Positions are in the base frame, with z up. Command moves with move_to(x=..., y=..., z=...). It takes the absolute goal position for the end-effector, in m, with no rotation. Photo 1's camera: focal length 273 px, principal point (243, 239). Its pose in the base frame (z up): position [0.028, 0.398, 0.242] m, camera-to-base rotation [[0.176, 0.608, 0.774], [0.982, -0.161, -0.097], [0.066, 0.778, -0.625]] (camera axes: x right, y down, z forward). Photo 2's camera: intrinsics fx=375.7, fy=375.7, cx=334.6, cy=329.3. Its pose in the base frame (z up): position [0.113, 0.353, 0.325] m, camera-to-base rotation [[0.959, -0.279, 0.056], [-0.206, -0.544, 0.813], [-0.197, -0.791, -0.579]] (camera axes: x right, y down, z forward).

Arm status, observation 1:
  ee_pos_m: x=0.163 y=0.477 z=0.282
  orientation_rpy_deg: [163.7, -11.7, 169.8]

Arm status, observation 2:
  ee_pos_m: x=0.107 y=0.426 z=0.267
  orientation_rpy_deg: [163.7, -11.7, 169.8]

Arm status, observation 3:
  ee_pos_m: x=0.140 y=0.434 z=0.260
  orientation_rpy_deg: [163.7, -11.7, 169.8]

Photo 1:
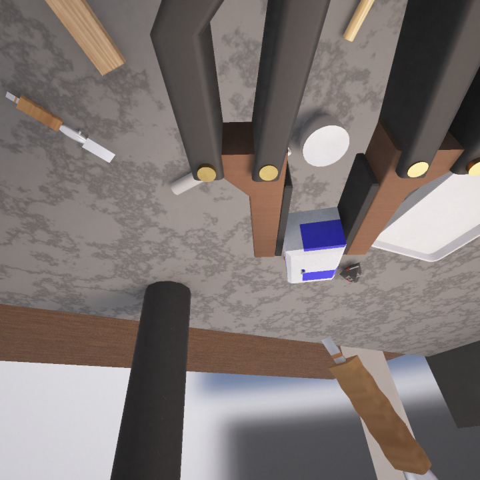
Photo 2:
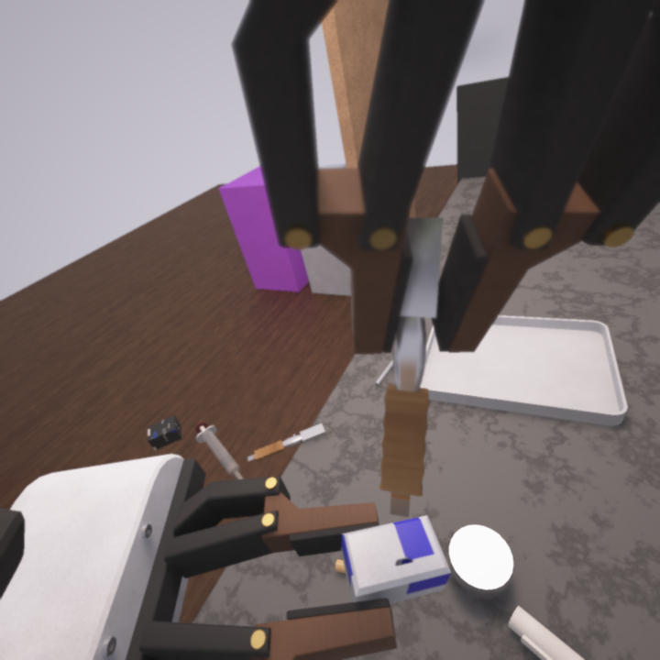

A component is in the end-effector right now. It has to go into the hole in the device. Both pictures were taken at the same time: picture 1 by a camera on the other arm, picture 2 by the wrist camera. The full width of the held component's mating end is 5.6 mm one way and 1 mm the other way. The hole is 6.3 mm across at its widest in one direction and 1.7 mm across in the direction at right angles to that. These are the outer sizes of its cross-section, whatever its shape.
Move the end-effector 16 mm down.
move_to(x=0.140, y=0.434, z=0.244)

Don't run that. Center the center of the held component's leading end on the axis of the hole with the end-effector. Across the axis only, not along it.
move_to(x=0.143, y=0.430, z=0.259)

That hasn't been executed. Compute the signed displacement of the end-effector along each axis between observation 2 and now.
x=0.033 y=0.008 z=-0.007
